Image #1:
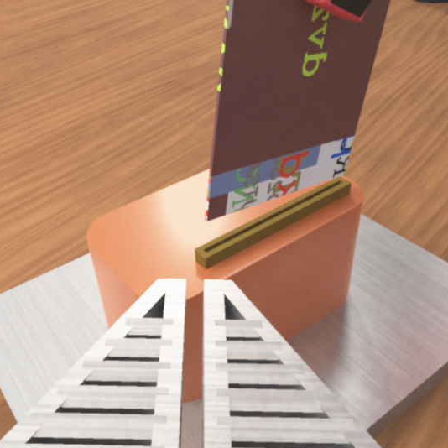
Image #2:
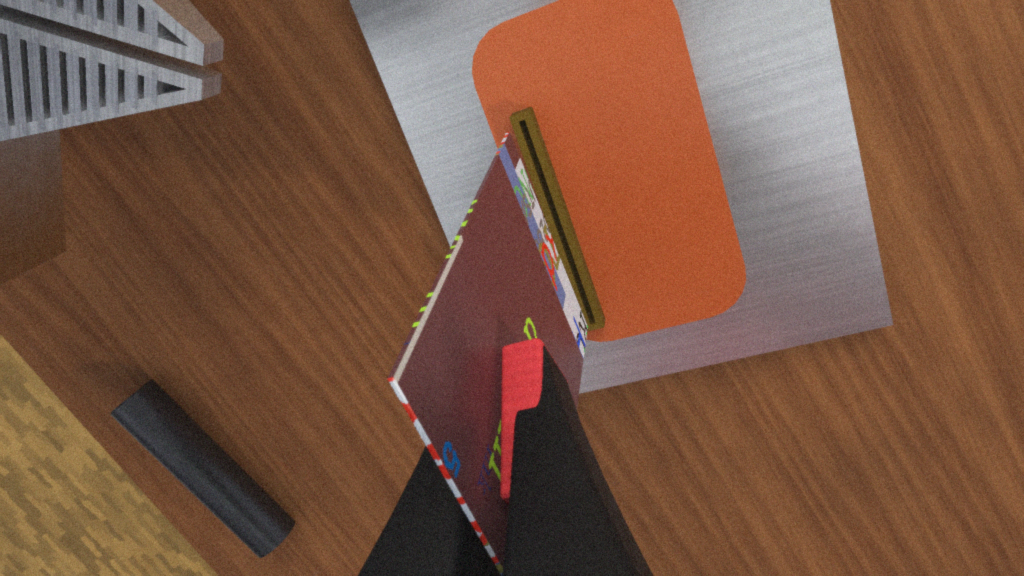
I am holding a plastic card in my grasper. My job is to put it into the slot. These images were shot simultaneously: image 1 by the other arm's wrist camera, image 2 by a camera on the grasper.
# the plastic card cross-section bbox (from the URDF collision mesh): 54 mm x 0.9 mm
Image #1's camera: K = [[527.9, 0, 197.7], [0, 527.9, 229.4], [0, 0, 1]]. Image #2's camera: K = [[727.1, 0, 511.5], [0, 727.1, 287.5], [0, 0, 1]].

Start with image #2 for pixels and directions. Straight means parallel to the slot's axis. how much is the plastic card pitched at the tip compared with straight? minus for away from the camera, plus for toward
+8°
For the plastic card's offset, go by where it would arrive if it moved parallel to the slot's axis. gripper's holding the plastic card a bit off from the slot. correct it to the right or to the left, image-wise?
to the right
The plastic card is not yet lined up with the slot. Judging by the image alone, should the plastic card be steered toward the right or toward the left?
Toward the right
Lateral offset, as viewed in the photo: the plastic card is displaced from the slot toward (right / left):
Left
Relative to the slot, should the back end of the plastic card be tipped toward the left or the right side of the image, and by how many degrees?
Toward the left side, 3 degrees
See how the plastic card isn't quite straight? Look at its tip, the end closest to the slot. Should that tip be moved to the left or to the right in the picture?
Right
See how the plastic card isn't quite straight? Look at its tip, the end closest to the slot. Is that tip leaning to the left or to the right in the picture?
Left
